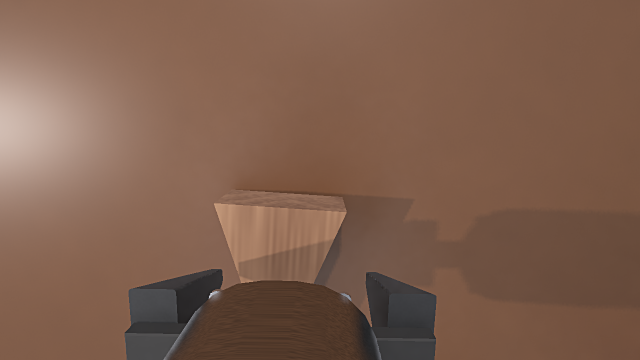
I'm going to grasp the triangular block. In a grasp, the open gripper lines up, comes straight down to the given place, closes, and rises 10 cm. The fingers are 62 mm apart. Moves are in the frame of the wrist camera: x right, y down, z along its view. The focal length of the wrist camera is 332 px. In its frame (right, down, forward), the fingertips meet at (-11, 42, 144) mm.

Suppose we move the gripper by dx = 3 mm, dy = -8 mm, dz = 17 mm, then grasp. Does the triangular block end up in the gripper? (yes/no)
no

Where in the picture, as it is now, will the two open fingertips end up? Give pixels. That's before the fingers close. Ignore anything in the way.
(239, 248) and (367, 250)

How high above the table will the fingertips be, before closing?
20 mm

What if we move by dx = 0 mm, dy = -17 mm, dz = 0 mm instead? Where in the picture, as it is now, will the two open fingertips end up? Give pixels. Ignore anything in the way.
(222, 236) and (365, 239)
